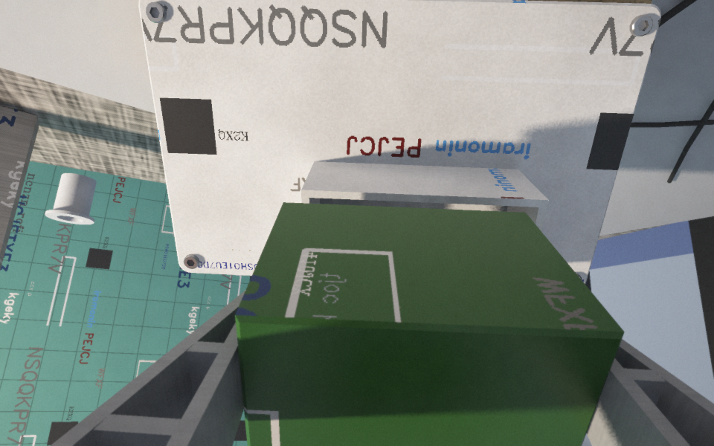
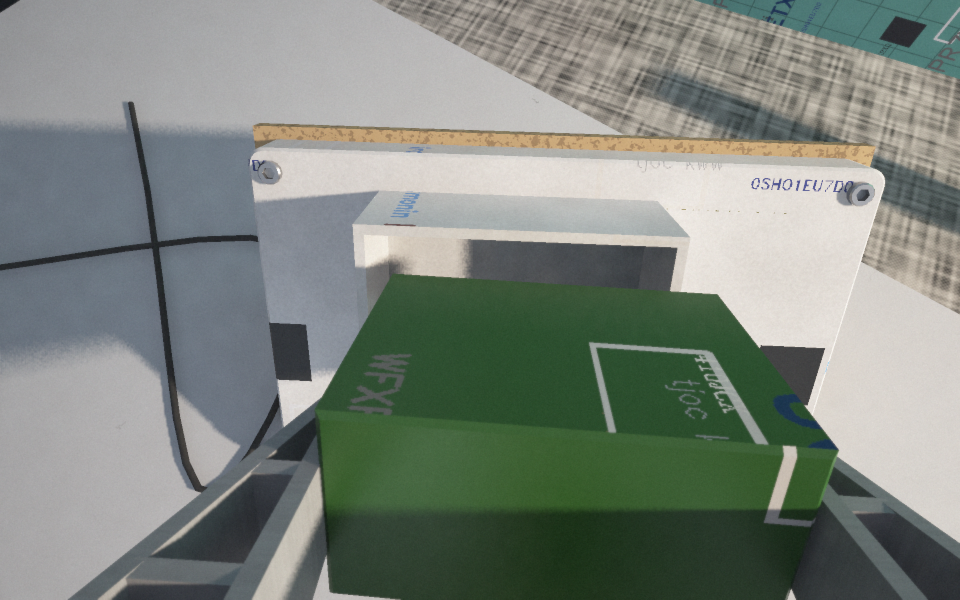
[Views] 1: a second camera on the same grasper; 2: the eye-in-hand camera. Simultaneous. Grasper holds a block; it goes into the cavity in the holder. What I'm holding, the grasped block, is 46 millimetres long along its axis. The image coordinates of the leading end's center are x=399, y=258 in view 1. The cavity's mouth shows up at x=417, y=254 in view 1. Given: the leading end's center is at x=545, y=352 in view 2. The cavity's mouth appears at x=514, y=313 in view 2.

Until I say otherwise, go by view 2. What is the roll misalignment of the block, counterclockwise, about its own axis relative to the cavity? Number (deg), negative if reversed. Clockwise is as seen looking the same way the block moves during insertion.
-1
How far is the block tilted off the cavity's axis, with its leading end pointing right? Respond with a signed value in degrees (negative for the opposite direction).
1
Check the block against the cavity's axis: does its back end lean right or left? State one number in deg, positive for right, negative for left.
-1
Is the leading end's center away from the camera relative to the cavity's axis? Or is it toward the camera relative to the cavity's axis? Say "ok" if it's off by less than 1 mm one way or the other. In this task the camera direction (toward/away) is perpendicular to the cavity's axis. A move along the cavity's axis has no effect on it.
away
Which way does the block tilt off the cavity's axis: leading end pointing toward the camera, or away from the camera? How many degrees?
away, 1°
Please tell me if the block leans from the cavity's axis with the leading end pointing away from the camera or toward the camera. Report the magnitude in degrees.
away, 1°
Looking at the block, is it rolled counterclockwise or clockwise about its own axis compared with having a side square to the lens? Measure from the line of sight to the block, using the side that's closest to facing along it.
clockwise
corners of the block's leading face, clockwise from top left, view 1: x=287, y=204, x=520, y=213, x=500, y=307, x=289, y=297
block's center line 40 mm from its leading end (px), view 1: x=416, y=372
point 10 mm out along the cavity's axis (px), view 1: x=421, y=272
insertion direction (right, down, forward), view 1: [0.05, -0.41, 0.91]
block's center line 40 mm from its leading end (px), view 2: x=555, y=499
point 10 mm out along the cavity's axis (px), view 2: x=515, y=336
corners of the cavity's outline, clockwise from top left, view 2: x=363, y=234, x=677, y=247, x=653, y=386, x=371, y=372
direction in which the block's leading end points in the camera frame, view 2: [0.08, -0.39, 0.92]
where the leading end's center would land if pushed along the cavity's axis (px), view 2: x=542, y=330
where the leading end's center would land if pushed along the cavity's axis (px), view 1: x=397, y=242
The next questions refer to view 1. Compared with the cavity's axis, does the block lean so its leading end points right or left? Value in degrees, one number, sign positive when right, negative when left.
-1
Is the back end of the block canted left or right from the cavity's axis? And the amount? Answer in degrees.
right, 1°
